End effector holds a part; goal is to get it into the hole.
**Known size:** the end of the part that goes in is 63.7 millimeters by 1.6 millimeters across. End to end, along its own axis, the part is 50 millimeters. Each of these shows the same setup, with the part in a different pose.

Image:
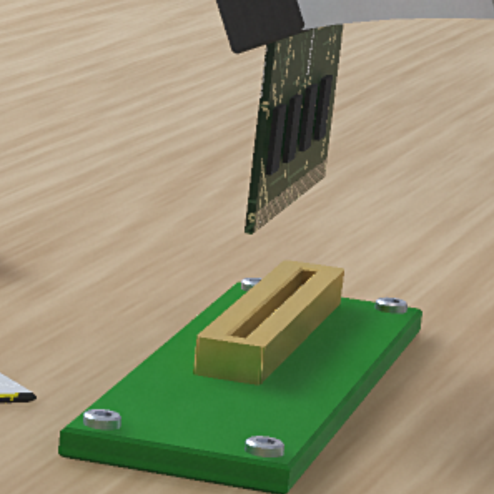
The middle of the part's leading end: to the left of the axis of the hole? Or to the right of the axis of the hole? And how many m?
0.0000 m
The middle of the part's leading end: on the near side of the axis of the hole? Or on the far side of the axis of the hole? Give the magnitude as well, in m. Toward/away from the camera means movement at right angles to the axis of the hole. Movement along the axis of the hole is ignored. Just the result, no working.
Far side, 0.0001 m
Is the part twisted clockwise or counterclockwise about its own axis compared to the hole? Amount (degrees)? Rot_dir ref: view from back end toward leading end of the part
0.0°
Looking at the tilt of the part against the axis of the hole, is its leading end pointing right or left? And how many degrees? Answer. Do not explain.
0.0°
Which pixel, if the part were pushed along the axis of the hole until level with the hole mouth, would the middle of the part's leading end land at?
(274, 300)
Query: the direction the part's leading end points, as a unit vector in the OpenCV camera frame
[-0.07, 0.96, 0.29]

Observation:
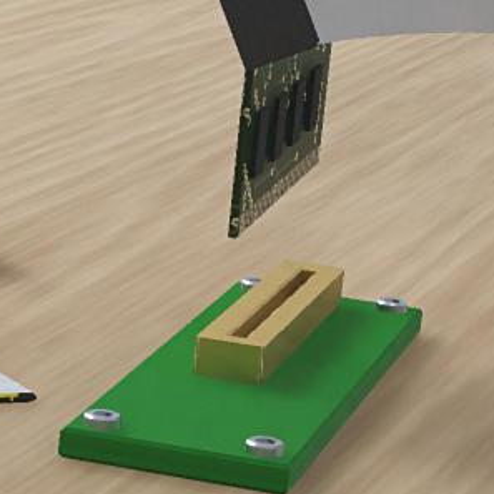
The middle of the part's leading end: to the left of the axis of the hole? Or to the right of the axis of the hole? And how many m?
Left, 0.0022 m
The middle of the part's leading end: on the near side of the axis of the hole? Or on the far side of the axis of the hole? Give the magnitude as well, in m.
Far side, 0.0019 m
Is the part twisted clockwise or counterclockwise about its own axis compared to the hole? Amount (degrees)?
Clockwise, 1.2°
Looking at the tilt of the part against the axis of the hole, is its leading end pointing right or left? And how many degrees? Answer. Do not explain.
Right, 0.7°
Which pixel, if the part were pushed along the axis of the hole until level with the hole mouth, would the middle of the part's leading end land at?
(263, 296)
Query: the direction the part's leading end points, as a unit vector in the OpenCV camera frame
[-0.04, 0.94, 0.34]

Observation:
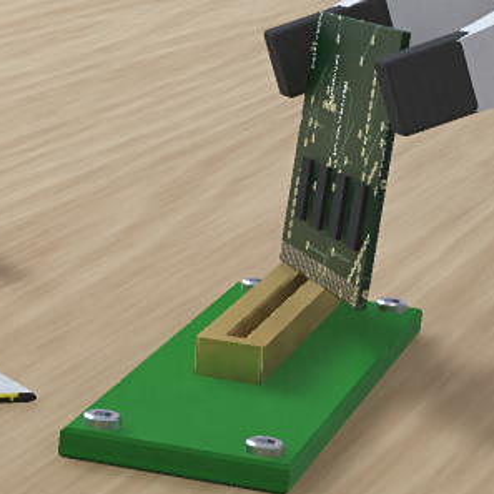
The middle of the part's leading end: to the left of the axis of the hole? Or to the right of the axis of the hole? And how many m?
Right, 0.0079 m
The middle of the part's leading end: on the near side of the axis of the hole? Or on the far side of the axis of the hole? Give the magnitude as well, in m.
Far side, 0.0057 m
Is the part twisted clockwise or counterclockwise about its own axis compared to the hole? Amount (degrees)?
Counterclockwise, 24.0°
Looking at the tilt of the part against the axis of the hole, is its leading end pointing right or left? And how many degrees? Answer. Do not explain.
Left, 2.0°
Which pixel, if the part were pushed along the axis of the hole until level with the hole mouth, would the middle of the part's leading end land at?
(318, 298)
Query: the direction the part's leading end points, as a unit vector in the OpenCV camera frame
[-0.12, 0.97, 0.20]

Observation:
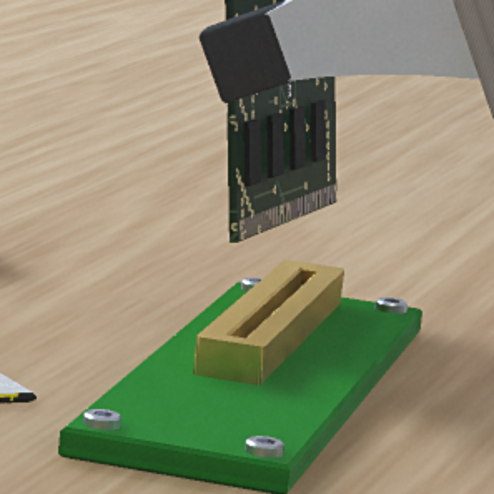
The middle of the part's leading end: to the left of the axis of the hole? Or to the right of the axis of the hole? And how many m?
Right, 0.0002 m
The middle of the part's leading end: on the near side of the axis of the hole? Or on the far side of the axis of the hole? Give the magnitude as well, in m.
Far side, 0.0241 m
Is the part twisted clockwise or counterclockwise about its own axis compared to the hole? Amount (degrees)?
Clockwise, 5.6°
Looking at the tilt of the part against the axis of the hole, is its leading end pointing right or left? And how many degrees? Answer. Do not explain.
Right, 7.5°
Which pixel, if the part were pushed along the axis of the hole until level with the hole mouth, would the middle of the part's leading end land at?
(279, 273)
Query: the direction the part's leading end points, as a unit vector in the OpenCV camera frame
[0.05, 0.98, 0.19]

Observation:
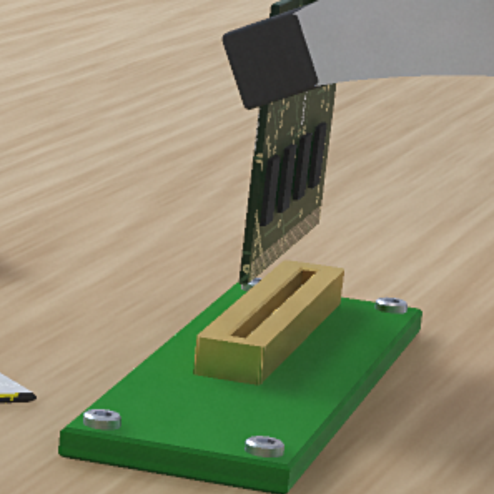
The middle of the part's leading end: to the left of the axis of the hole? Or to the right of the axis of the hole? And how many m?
0.0000 m
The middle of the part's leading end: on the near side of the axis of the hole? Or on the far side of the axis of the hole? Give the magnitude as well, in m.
0.0000 m
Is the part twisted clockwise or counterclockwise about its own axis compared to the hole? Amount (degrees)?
0.0°
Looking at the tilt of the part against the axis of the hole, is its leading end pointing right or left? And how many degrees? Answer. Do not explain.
0.0°
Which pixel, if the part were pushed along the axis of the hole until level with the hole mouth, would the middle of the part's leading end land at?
(275, 300)
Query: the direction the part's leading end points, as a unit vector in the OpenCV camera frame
[-0.07, 0.96, 0.29]

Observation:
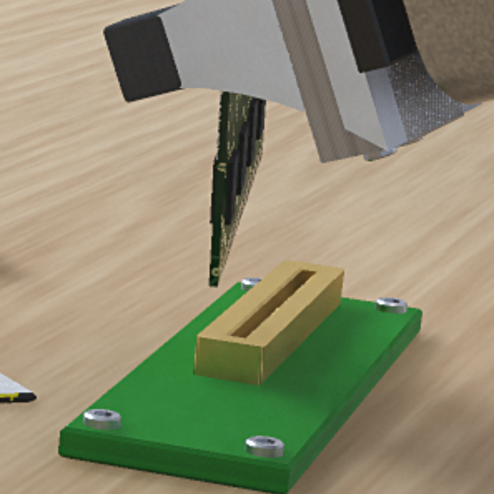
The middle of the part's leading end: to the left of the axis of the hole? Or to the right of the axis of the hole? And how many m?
Left, 0.0088 m
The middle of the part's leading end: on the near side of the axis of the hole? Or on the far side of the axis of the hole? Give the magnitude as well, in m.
Near side, 0.0031 m
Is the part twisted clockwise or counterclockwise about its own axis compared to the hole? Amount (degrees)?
Counterclockwise, 6.5°
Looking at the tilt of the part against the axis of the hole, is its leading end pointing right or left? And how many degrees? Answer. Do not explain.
Right, 2.6°
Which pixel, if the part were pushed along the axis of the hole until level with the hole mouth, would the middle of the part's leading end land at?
(227, 298)
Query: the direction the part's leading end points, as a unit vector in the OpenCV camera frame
[0.01, 0.89, 0.47]

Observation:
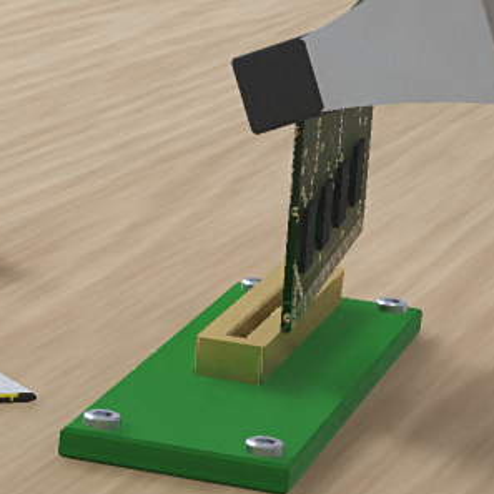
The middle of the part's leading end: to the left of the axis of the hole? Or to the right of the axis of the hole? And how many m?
Right, 0.0084 m
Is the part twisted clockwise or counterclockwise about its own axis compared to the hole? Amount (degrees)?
Clockwise, 0.5°
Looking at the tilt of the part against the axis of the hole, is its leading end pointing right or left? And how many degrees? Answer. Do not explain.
Right, 2.5°
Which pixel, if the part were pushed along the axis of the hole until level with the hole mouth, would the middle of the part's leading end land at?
(320, 303)
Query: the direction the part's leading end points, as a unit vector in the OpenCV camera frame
[0.00, 0.92, 0.38]

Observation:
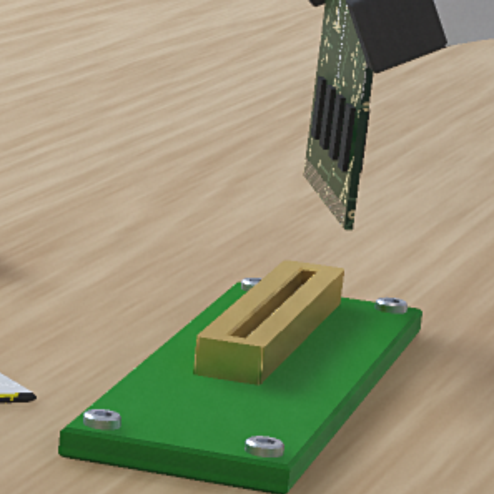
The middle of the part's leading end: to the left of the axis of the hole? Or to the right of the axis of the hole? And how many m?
Right, 0.0074 m
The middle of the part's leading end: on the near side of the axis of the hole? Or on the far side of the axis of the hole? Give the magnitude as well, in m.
Far side, 0.0240 m
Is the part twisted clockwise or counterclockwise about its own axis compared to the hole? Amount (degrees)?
Counterclockwise, 18.1°
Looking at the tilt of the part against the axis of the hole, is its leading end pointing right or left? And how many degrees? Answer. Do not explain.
Left, 0.3°
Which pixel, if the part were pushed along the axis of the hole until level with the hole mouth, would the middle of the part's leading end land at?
(317, 277)
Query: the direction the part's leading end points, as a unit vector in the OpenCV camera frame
[-0.08, 0.96, 0.25]
